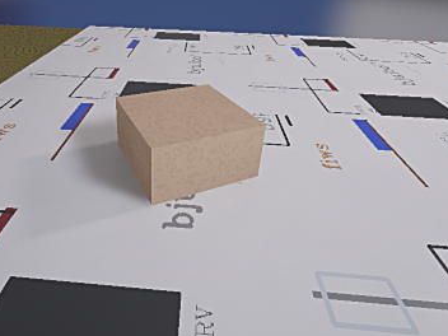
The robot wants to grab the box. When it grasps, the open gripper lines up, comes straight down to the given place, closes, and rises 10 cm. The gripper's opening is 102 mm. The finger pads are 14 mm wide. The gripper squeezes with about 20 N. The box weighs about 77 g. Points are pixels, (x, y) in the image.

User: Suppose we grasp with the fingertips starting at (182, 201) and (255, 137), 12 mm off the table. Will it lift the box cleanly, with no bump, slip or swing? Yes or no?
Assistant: No
